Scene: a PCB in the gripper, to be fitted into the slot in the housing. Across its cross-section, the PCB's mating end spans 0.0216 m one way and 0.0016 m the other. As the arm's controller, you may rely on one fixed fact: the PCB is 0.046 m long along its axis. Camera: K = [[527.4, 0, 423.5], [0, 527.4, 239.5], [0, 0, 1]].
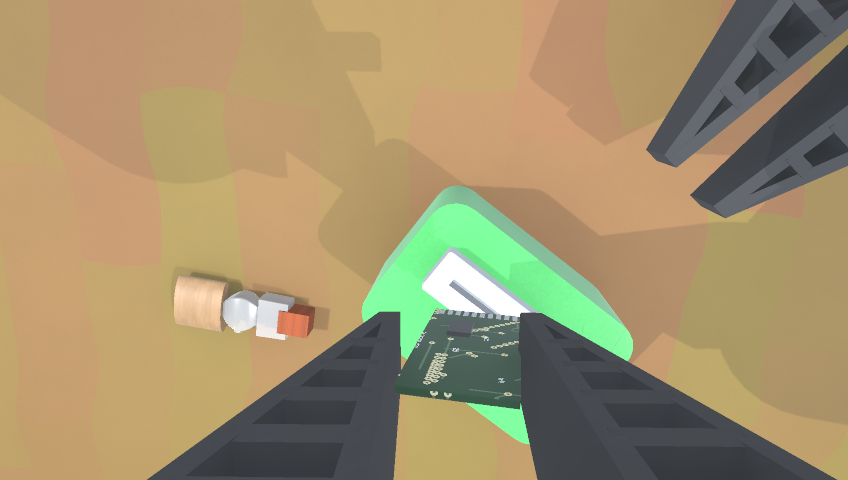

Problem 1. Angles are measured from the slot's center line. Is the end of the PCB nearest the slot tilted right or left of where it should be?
right
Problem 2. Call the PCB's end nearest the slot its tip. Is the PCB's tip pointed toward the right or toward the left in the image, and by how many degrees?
Toward the right, 6°
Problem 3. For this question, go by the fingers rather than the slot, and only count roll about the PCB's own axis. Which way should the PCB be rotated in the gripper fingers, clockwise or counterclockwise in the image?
Counterclockwise
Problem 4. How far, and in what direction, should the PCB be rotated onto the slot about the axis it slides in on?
35 degrees clockwise
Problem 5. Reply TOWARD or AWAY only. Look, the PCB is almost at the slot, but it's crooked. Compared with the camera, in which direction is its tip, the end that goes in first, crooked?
AWAY
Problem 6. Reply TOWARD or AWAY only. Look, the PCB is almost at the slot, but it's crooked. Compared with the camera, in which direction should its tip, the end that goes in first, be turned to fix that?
TOWARD
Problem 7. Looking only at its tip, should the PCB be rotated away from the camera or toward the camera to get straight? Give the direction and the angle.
Toward the camera, 5°
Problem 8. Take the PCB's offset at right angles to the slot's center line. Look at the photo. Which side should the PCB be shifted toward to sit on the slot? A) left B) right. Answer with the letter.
B
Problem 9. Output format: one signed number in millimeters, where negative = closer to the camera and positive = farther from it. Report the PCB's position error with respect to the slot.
-1.7
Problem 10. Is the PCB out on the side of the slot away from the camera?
No
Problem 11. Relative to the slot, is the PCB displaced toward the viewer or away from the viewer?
Toward the viewer
